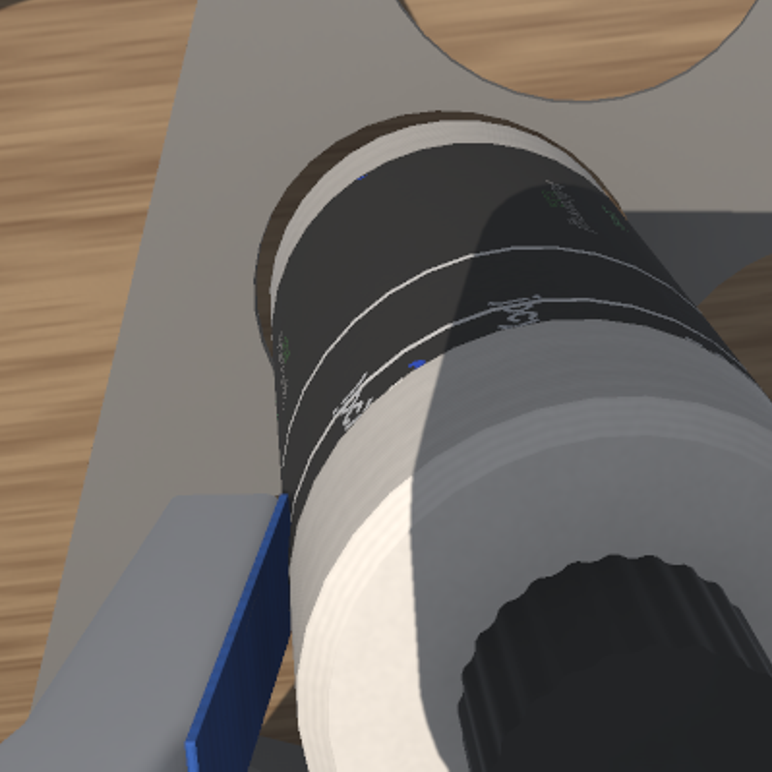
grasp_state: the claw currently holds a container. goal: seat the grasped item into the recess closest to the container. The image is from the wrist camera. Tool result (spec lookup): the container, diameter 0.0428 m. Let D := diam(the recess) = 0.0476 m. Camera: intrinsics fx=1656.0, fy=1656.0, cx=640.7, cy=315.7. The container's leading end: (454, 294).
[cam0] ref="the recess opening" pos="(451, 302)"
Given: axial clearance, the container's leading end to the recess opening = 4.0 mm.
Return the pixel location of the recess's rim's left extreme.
(256, 259)
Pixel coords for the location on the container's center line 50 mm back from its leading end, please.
(523, 468)
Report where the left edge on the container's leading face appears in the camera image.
(290, 266)
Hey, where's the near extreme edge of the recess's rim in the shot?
(493, 116)
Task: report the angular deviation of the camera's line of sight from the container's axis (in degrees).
20°
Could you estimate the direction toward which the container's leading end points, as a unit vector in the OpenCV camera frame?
[-0.23, -0.33, 0.92]
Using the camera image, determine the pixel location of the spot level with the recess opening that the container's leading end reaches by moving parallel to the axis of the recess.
(457, 282)
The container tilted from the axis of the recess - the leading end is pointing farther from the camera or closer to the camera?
farther
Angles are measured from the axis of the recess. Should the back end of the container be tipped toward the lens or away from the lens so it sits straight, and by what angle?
Away from the lens, 4°
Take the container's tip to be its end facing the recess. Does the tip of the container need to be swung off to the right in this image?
Yes.
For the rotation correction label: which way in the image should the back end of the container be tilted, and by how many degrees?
Left, 11°
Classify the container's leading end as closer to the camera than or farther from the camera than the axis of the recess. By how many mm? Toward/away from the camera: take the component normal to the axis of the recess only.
closer, 2.7 mm
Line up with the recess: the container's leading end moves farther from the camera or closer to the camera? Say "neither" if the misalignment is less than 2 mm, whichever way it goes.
farther
